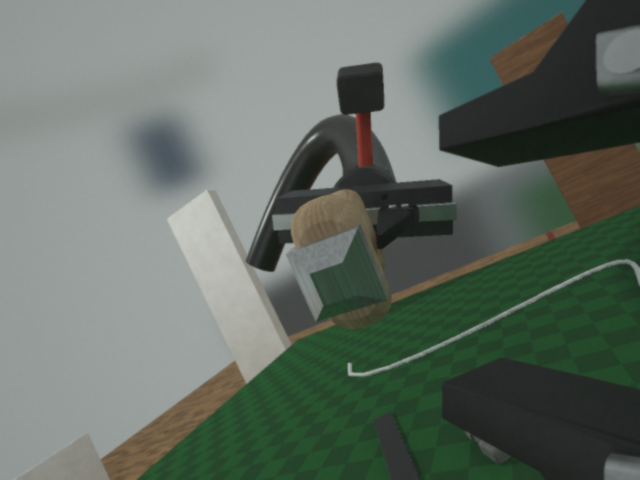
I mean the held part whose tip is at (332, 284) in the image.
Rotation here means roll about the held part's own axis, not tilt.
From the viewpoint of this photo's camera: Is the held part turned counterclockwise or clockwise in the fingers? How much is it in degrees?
counterclockwise, 18°
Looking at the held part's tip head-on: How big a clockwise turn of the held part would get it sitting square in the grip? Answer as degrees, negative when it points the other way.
18
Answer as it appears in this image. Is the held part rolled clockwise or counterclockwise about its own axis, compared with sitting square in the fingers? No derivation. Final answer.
counterclockwise
